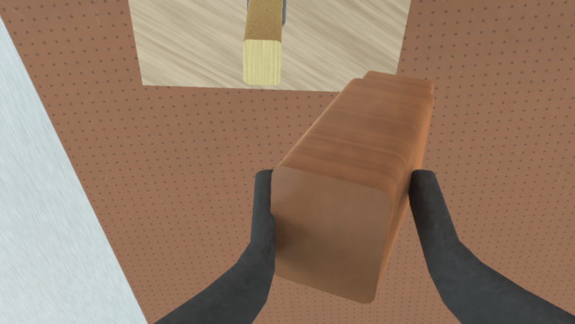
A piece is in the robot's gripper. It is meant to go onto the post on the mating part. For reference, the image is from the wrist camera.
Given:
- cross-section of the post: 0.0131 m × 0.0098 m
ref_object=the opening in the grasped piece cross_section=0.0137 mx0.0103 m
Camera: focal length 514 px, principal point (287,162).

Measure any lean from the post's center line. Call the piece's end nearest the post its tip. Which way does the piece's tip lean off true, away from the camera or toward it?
Away

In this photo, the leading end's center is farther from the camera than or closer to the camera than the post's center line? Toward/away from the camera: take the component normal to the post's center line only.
Farther

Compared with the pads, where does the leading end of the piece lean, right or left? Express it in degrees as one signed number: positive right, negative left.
22.4

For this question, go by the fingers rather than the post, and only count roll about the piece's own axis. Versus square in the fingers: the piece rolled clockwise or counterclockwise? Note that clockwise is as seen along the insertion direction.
Clockwise

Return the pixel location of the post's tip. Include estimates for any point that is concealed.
(262,63)

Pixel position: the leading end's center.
(394,113)

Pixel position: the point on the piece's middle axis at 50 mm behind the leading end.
(324,237)

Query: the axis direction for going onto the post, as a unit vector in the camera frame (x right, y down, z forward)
[0.00, -0.66, 0.75]

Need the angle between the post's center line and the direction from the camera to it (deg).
30.3°

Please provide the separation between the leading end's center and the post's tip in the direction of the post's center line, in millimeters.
18.7 mm

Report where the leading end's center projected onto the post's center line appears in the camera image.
(258,105)

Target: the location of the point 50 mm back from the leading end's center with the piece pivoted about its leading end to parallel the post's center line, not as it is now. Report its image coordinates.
(442,297)

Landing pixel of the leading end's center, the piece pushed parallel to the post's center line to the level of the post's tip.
(383,71)
